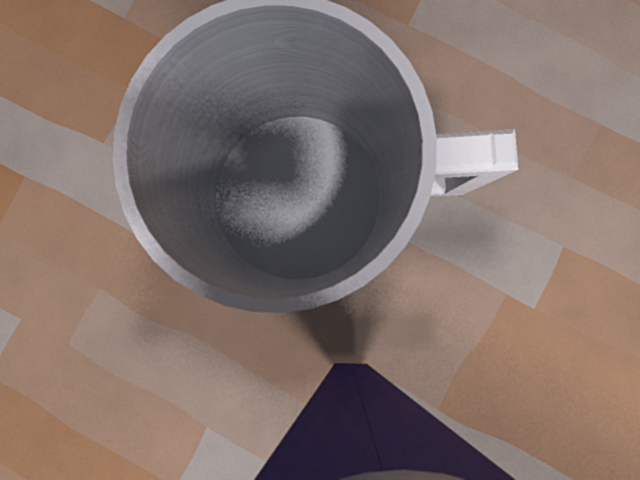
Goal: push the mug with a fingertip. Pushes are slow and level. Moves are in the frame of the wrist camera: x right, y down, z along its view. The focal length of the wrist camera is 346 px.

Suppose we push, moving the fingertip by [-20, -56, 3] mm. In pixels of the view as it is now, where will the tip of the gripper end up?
[303, 242]

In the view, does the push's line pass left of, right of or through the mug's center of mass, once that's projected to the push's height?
Left of it

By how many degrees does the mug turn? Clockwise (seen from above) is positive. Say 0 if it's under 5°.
15

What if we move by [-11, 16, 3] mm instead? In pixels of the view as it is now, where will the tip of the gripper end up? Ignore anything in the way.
[324, 410]
